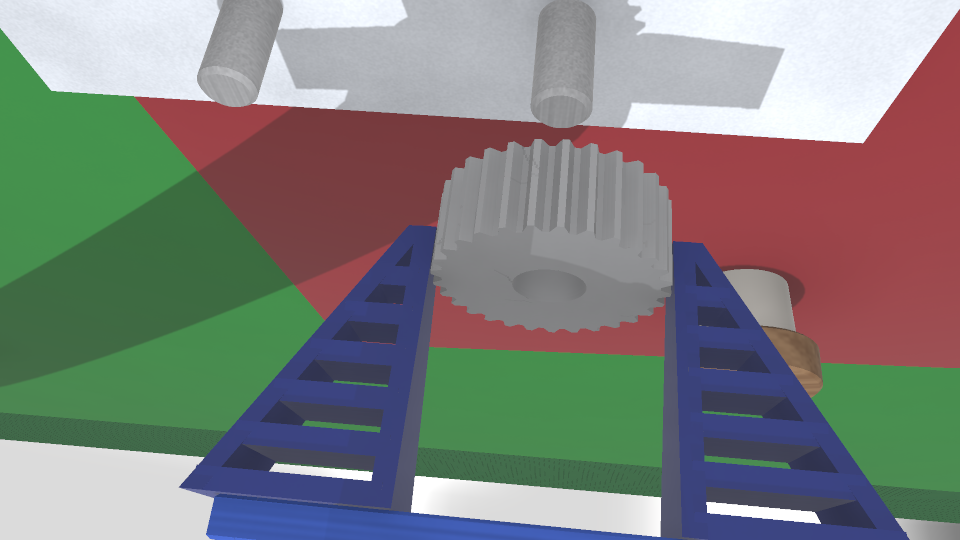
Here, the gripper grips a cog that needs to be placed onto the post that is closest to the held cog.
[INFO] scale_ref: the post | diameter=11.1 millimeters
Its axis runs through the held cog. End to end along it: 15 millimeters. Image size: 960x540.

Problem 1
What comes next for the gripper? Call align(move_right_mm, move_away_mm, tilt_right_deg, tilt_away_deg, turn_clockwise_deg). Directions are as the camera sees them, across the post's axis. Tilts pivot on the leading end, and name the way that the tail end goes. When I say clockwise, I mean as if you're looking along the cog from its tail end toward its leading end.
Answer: align(0.0, 0.0, 0, 0, 0)

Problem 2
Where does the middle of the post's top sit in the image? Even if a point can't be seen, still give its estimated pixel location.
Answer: [561, 112]

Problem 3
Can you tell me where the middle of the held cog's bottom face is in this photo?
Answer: [554, 208]

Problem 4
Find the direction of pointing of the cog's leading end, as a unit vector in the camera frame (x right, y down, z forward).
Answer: [0.11, -0.89, 0.45]

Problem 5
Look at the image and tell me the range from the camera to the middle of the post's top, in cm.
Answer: 13.7 cm

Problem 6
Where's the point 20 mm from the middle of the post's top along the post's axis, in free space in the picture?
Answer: [554, 206]

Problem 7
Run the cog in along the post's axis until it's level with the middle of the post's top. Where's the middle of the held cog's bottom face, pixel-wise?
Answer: [561, 112]
